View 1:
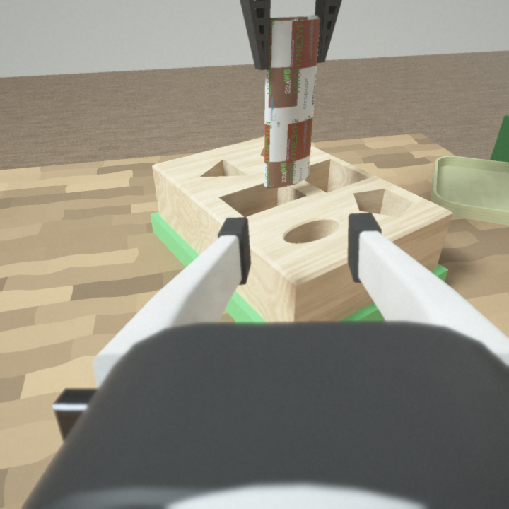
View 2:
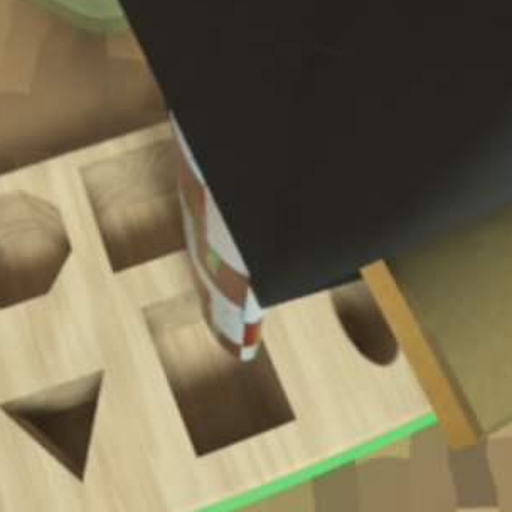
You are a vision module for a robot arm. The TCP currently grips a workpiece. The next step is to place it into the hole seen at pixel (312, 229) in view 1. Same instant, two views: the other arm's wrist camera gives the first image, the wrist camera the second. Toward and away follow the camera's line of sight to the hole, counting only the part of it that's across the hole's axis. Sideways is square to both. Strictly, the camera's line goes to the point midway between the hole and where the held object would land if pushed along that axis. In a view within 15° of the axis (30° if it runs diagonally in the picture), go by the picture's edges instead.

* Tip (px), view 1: (286, 181)
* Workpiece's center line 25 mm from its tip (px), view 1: (288, 142)
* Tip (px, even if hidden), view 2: (225, 305)
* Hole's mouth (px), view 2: (364, 307)
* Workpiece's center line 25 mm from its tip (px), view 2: (225, 275)
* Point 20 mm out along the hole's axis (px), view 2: (382, 287)
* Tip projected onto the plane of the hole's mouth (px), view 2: (223, 314)
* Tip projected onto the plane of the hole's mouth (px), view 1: (286, 195)
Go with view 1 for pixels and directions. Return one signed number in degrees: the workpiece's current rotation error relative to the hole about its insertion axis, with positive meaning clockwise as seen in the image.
-2.2
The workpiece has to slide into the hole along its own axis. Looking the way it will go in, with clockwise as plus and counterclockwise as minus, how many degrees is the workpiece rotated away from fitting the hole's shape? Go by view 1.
-2.2°
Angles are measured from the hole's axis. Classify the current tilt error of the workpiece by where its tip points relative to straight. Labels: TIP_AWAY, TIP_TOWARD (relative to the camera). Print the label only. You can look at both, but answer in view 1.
TIP_TOWARD
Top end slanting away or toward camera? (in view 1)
away
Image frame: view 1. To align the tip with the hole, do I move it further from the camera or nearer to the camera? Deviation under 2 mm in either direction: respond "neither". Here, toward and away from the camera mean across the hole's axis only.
Nearer
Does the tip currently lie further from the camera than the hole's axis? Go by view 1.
Yes
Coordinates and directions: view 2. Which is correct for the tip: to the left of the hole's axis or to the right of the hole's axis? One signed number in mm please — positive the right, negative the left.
-36
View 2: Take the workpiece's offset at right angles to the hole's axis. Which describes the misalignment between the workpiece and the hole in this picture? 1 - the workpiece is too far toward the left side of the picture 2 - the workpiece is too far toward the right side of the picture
1
